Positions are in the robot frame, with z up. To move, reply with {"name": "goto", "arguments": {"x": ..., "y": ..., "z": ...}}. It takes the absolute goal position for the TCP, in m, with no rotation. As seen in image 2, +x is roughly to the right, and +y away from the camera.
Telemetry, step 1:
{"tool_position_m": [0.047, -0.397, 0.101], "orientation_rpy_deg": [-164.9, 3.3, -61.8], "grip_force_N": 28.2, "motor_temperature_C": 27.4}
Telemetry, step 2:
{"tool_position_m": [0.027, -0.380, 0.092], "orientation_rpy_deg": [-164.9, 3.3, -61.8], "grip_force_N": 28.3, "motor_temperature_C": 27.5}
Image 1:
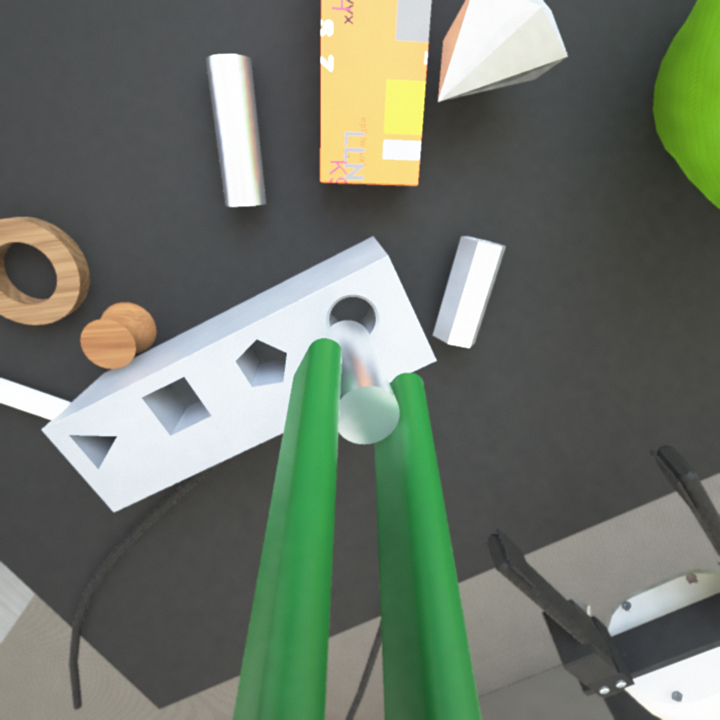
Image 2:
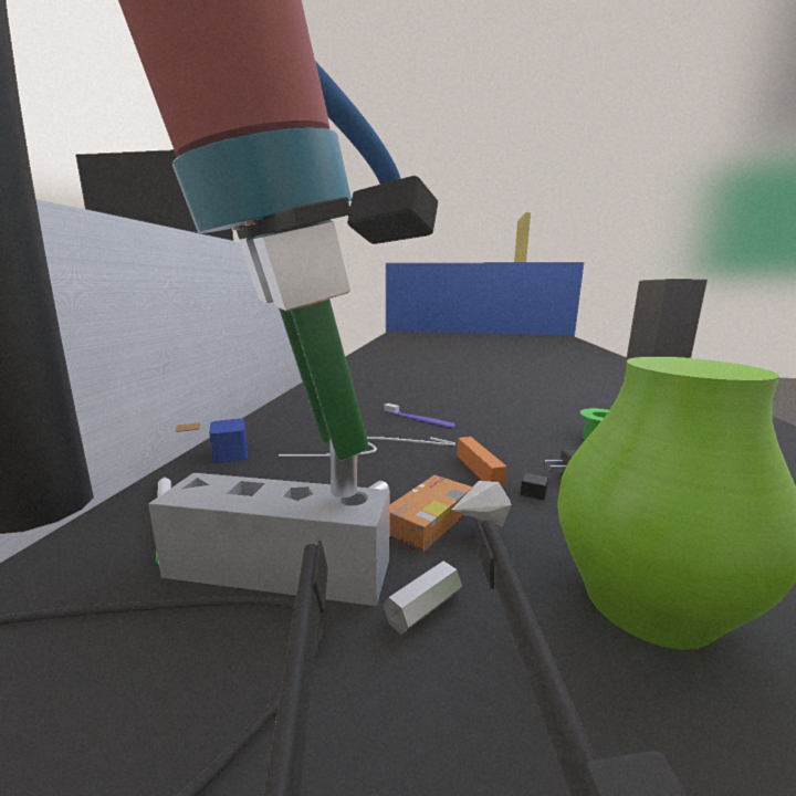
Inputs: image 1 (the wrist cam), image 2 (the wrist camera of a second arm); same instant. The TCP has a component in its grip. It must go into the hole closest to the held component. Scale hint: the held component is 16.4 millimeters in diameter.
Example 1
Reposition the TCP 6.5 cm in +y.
{"name": "goto", "arguments": {"x": 0.027, "y": -0.315, "z": 0.092}}
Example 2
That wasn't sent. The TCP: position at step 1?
[0.047, -0.397, 0.101]
